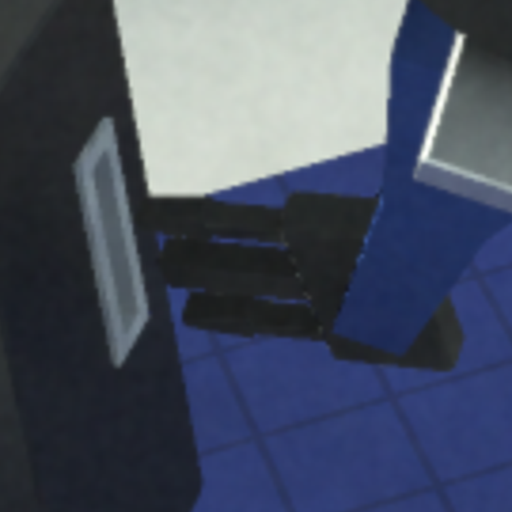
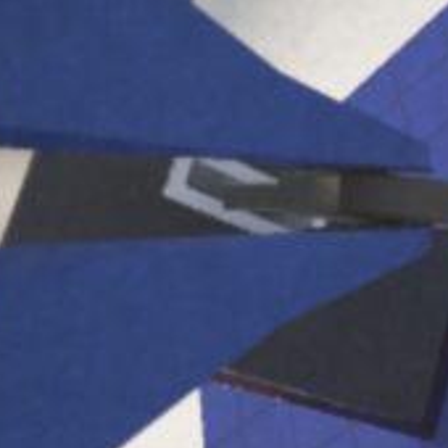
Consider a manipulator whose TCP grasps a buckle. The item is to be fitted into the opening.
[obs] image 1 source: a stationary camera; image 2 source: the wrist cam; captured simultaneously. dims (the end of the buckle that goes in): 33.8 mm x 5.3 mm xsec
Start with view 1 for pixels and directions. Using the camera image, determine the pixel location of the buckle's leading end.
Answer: (165, 261)
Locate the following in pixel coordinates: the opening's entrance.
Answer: (115, 243)
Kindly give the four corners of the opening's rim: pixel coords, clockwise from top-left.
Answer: (106, 146), (139, 313), (124, 337), (91, 170)
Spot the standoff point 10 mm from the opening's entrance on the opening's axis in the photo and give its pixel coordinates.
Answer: (173, 251)
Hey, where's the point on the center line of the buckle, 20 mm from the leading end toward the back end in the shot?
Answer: (280, 273)
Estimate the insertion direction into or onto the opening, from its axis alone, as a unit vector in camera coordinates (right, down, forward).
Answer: [-0.94, -0.10, 0.34]
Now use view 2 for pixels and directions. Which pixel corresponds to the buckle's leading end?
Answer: (285, 203)
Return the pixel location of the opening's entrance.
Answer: (253, 200)
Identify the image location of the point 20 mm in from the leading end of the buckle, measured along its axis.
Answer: (339, 201)
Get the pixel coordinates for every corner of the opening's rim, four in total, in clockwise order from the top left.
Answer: (192, 158), (316, 213), (308, 238), (183, 185)
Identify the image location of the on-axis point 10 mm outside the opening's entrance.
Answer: (279, 200)
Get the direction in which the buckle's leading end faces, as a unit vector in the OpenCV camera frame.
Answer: [-0.64, 0.01, 0.77]
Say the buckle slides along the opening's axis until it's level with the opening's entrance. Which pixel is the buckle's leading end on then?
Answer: (263, 203)
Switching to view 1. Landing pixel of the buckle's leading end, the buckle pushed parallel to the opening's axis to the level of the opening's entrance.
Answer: (119, 255)
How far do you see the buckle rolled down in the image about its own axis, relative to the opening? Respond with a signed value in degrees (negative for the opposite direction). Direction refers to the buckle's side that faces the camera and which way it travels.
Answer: +16
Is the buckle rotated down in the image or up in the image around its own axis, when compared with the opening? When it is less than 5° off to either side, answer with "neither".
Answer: Down
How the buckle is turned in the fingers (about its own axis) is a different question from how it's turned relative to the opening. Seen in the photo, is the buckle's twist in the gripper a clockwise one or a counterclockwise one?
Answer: It's a clockwise twist.
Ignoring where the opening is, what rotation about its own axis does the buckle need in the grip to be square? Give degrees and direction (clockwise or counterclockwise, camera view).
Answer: 4° counterclockwise
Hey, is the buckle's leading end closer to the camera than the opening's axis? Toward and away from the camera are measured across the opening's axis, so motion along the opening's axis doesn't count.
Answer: No
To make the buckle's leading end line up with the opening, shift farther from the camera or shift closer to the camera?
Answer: Closer
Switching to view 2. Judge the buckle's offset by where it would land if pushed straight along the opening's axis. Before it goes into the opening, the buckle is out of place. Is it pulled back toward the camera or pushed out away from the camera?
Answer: Pushed out
